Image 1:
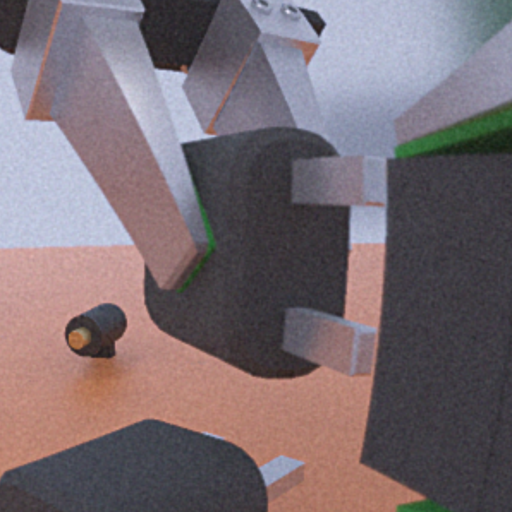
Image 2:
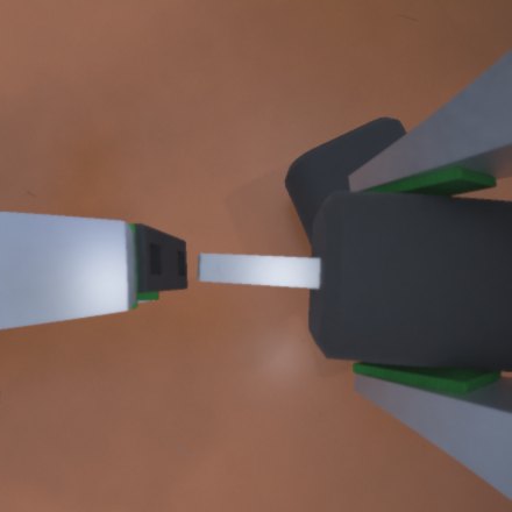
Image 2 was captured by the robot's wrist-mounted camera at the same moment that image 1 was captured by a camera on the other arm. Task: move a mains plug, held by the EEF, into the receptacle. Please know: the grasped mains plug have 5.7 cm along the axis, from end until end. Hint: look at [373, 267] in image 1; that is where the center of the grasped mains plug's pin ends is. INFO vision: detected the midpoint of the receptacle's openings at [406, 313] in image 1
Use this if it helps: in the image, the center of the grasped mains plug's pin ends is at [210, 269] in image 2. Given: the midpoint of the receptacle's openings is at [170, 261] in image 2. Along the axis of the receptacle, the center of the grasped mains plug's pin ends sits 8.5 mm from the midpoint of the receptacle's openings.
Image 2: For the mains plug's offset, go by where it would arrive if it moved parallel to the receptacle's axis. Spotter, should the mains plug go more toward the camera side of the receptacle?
No

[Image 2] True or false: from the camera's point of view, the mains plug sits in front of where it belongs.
True

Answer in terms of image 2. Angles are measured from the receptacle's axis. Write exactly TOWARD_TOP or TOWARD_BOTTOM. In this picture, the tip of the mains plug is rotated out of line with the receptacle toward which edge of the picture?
TOWARD_TOP

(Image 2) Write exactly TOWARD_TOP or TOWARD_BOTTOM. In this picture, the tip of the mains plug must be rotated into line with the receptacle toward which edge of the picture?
TOWARD_BOTTOM

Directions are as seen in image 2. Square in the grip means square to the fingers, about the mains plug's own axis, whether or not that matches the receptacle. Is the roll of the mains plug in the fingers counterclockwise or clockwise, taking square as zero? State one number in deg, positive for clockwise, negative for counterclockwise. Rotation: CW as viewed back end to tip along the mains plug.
0

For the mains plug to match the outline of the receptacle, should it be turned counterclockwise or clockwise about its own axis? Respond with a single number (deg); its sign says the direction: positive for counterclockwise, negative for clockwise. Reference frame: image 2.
0

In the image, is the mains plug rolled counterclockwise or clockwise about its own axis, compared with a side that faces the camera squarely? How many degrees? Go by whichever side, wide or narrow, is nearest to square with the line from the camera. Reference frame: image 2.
Clockwise, 1°

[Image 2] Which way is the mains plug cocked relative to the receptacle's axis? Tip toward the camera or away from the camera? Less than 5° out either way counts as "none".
none
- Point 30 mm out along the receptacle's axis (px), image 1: [269, 285]
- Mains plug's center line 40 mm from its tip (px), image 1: [234, 246]
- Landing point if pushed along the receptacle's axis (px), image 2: [164, 271]
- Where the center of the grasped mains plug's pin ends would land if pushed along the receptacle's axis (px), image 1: [419, 274]

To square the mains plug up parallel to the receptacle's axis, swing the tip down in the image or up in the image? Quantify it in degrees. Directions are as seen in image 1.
Up, 1°

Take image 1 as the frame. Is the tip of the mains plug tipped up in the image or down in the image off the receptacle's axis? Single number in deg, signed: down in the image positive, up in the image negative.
+1

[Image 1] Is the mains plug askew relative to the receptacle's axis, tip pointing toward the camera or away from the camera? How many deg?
Toward, 5°

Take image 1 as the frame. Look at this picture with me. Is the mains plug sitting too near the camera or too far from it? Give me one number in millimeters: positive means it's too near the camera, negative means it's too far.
-1 mm

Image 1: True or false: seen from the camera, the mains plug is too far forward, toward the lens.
False
